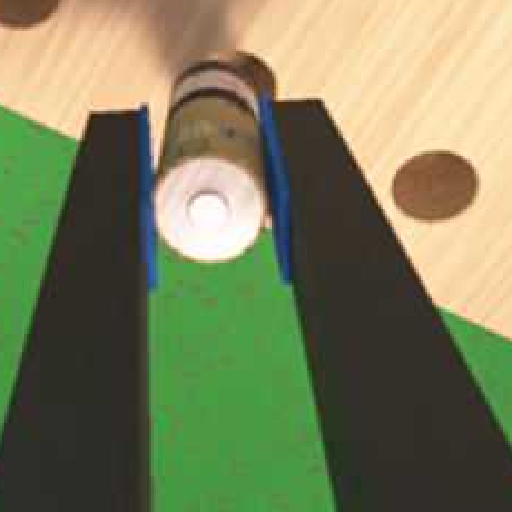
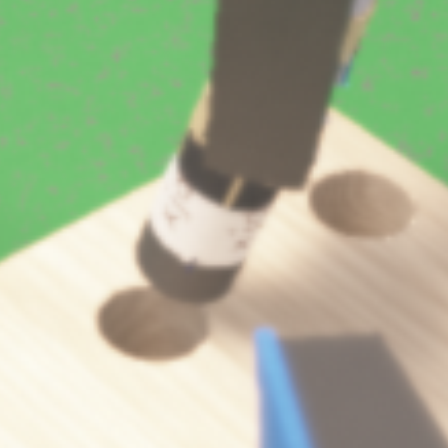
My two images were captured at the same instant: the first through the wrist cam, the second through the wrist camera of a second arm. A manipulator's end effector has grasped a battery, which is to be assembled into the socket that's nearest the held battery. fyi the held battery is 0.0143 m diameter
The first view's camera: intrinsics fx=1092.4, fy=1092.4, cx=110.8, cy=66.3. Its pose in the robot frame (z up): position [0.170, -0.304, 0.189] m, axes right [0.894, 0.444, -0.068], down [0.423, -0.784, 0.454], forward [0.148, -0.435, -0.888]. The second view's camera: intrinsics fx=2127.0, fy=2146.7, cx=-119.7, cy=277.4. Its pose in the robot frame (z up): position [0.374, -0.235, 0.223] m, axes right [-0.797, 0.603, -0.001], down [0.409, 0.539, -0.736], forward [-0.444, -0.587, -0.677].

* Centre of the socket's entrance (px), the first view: [232, 91]
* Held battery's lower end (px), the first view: [213, 102]
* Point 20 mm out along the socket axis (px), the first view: [236, 152]
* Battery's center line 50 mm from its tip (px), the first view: [208, 209]
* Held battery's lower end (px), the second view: [182, 266]
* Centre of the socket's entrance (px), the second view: [152, 321]
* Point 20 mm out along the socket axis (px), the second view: [165, 209]
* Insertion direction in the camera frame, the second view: [0.00, 0.74, 0.68]
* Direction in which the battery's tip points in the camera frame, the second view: [-0.23, 0.66, 0.71]
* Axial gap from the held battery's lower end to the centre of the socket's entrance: 8.1 mm
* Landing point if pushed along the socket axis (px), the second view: [176, 310]
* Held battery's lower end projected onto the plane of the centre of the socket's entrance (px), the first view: [212, 79]
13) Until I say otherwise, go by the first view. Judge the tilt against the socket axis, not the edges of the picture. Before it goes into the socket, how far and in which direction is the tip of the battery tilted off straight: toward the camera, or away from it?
14° away from the camera
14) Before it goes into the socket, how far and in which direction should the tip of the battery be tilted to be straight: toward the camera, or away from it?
14° toward the camera
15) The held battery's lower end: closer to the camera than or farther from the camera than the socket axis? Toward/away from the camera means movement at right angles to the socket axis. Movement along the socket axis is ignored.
Closer
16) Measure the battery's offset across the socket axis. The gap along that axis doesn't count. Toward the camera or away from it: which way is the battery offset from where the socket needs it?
Toward
